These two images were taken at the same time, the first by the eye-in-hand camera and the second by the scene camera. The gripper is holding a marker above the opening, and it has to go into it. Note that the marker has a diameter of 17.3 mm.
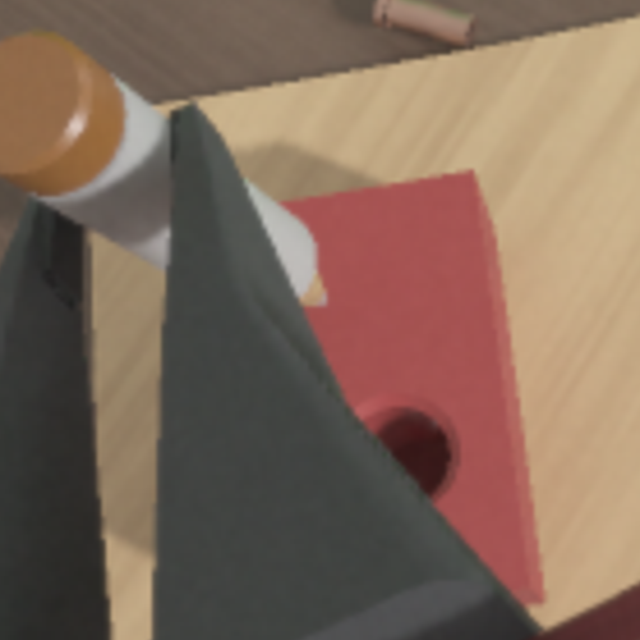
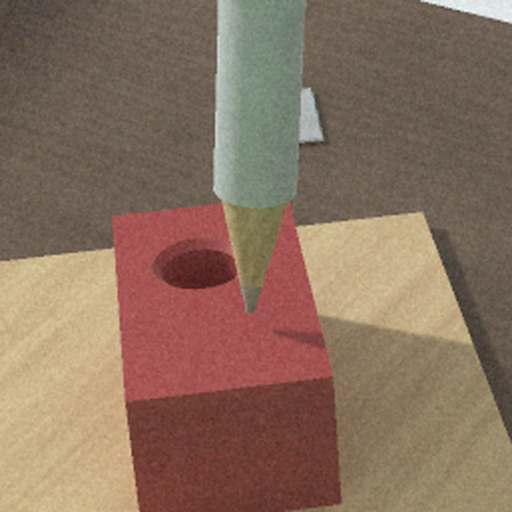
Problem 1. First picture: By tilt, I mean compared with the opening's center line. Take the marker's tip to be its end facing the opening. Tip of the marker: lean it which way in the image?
Left
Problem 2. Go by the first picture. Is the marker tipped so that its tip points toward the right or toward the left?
Its tip points toward the right.
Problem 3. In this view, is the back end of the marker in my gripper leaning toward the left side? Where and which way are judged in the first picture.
Yes
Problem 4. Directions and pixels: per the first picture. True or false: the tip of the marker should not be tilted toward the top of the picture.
True
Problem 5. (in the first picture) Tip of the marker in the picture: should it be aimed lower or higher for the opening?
lower
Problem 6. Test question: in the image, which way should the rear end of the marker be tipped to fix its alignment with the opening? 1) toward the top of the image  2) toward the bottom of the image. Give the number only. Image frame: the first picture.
1
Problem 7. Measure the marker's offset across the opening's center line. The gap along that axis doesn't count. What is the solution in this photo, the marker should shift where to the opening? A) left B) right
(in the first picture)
B
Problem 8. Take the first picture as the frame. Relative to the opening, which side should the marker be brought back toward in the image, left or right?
Right
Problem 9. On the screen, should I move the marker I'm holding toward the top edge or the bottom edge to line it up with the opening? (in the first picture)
bottom
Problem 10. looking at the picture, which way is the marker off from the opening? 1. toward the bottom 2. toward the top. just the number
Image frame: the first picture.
2
